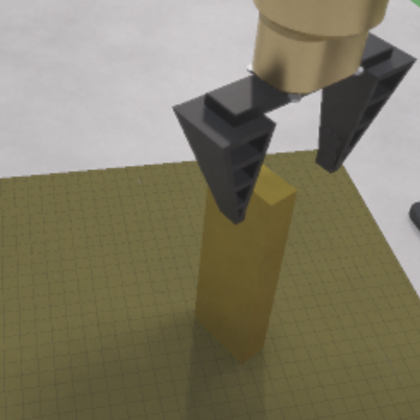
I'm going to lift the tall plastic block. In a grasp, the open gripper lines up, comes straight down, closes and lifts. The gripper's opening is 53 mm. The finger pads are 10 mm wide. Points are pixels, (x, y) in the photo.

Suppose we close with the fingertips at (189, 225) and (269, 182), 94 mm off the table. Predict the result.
It's held firmly, and lifts cleanly.
